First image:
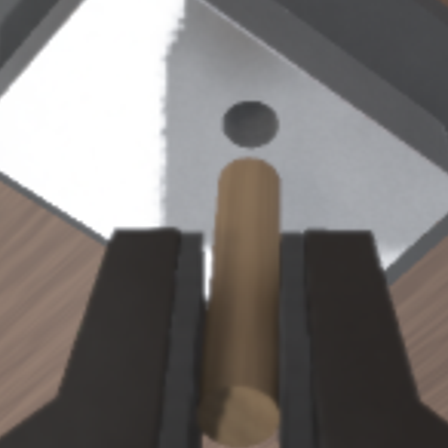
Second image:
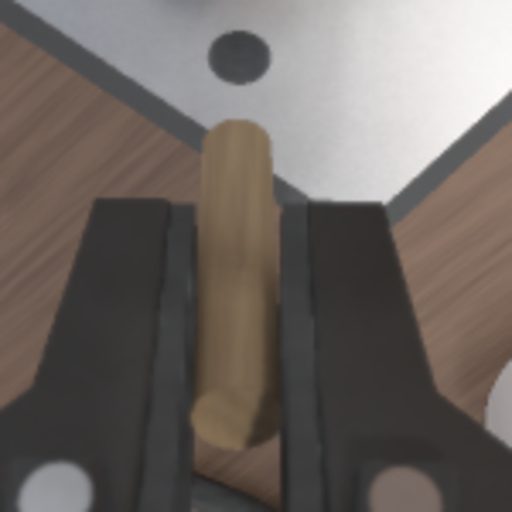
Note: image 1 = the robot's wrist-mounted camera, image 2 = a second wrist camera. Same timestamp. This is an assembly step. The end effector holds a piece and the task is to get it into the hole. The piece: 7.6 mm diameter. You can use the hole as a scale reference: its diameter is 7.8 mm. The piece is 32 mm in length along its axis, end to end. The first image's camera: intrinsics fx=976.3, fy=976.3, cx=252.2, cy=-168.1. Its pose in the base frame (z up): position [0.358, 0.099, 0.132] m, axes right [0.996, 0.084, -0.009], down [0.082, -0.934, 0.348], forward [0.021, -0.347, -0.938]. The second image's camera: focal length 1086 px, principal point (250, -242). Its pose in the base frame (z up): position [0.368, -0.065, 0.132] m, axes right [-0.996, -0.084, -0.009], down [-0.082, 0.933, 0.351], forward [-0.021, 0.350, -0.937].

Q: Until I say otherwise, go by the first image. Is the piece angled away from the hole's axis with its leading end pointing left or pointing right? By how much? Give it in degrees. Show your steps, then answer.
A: Leading end at (249, 183)
30 mm back along its center line: (238, 397)
If it were straight, that would be at (245, 401)
The difference has a component of 6.8 px left
At about 10.64 px/mm, that's 6.8 / 10.64 = 0.6 mm
Its back end leans asin(0.6 / 30) = 1° that way, so its leading end points right
Final answer: 1 degree right
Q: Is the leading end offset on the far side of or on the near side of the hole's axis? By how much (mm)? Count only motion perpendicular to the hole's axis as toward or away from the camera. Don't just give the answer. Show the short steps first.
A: The first image: leading end at (249, 183), hole at (250, 124)
The second image: leading end at (237, 146), hole at (239, 58)
Let g be the gap along the axis, d the offset away from the first image's camera, and s the offset to the right in the first image
s ≈ 0.0 mm
In the first image it looks 6.9 mm out along the axis: 0.6 g + 0.8 d = 6.9
In the second image it looks 9.4 mm out along the axis: 0.59 g - 0.81 d + 0.01 s = 9.4
Solving: g = 13.7 mm, d = -1.6 mm
Final answer: 1.6 mm to the near side
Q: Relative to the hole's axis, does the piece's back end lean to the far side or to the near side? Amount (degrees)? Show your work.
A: If it were straight, the piece would be seen about 40° from end-on
It's seen about 39° from end-on
Its back end leans 40 - 39 = 1° to the near side, so its leading end points to the far side
Final answer: 1 degree to the near side
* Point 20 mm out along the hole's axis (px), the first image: (248, 231)
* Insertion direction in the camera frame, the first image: [0.01, -0.35, 0.94]
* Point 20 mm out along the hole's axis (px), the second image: (236, 174)
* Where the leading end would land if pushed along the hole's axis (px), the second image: (239, 69)
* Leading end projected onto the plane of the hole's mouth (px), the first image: (250, 114)
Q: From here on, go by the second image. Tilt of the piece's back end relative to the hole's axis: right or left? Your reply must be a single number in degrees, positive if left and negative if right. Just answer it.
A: -1
